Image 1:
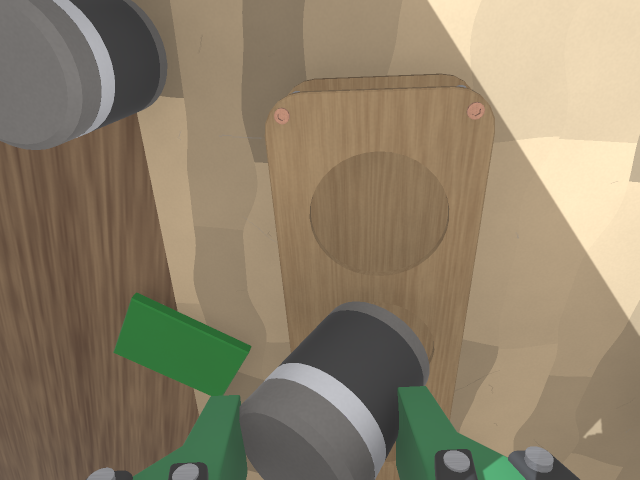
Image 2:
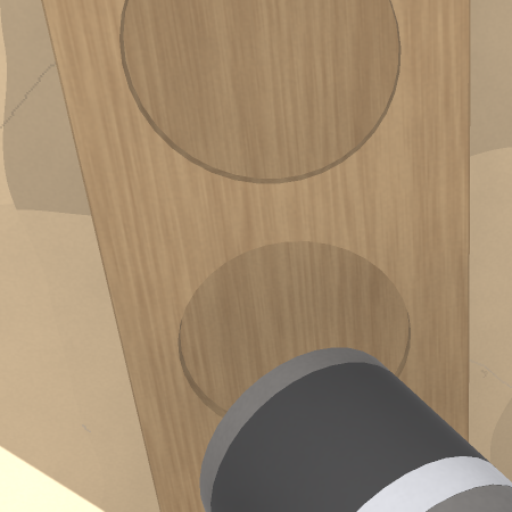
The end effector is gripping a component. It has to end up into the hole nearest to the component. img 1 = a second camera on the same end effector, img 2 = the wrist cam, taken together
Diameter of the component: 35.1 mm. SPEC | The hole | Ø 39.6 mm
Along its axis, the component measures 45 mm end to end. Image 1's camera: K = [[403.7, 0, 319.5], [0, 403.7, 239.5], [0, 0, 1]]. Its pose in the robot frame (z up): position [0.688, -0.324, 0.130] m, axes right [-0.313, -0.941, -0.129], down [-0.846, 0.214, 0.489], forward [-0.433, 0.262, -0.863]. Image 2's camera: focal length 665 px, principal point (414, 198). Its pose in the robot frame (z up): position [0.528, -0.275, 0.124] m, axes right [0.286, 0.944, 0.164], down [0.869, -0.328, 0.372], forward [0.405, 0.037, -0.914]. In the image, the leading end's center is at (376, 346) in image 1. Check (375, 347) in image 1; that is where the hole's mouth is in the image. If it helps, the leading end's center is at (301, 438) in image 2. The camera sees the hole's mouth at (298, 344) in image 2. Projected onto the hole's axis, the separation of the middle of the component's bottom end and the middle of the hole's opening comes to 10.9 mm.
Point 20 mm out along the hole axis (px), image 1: (374, 394)
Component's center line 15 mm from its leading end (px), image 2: (348, 497)
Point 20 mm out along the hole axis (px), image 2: (298, 423)
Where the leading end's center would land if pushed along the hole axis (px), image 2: (301, 395)
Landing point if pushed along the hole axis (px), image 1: (377, 323)
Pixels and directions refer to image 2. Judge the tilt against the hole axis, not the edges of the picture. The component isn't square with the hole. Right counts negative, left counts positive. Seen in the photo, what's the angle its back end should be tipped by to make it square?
26°
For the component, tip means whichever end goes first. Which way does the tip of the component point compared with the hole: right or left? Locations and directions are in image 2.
Left
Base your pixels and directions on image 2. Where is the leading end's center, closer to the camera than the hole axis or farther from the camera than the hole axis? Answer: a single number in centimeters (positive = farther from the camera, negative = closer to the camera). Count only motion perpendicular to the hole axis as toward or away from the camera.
1.08
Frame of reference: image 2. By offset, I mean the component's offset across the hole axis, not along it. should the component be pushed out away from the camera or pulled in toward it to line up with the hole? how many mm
pulled in toward the camera, 10.8 mm
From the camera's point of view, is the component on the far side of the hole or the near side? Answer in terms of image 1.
The near side
